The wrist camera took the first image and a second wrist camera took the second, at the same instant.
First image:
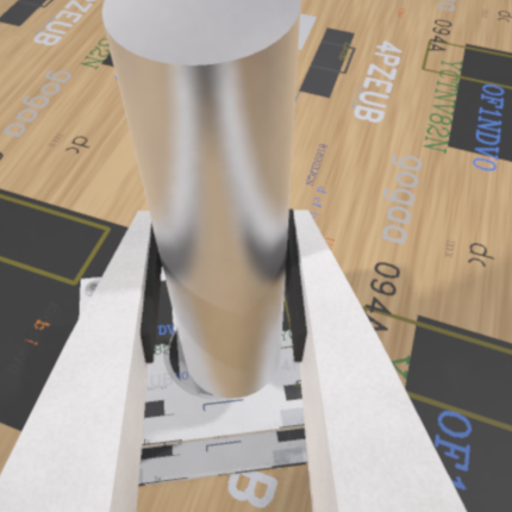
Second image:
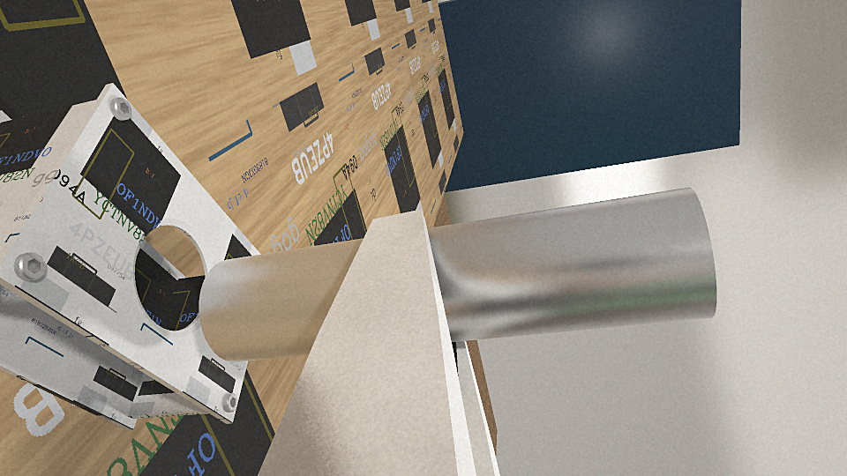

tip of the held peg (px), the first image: (232, 351)
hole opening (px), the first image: (215, 348)
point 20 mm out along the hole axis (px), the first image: (214, 321)
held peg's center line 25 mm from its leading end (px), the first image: (229, 315)
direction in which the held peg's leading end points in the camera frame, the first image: [0.04, 0.63, 0.78]
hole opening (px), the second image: (178, 276)
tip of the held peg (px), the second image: (234, 310)
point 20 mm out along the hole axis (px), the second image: (233, 269)
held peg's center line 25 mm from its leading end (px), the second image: (306, 301)
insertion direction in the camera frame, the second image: [-0.96, 0.14, 0.23]
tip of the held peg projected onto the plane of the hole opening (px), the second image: (175, 317)
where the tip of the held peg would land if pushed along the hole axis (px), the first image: (232, 378)
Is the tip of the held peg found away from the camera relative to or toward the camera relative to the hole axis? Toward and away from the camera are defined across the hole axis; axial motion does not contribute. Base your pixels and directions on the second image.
toward
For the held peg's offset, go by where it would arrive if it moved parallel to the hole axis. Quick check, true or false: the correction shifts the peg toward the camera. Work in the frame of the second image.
False
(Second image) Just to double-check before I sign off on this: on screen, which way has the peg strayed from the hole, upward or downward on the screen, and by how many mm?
Downward, 12.6 mm
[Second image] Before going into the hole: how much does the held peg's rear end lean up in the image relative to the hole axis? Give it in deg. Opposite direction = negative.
0
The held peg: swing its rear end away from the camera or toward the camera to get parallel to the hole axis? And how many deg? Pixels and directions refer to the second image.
3° away
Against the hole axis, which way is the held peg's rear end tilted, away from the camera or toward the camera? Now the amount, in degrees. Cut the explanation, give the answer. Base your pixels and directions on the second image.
3° toward
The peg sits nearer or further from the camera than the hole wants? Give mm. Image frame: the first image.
Nearer, 11.6 mm.
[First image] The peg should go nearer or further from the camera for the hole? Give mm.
Further, 11.6 mm.
